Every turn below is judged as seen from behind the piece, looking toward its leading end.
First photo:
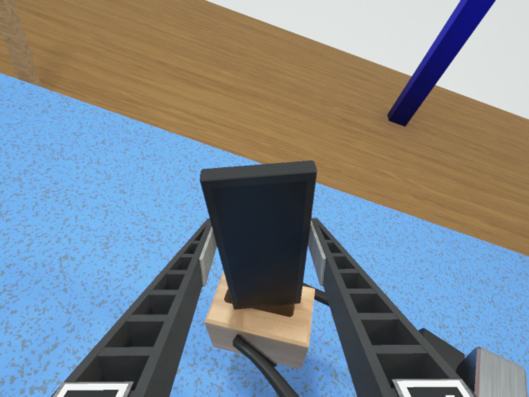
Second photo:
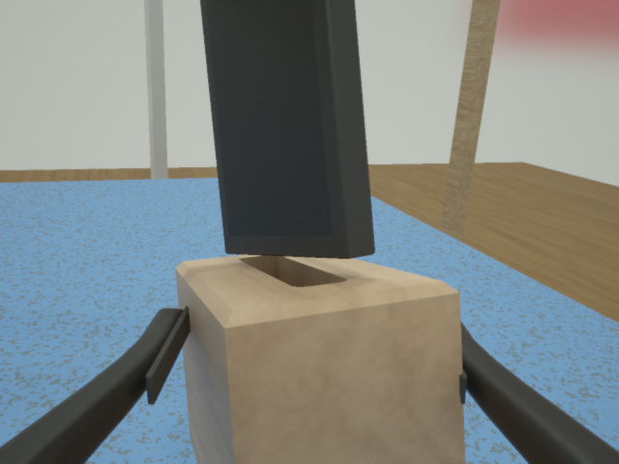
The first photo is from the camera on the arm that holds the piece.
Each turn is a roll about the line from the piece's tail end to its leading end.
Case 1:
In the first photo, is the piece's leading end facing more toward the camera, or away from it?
away

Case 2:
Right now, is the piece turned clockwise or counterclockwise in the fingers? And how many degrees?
4° counterclockwise
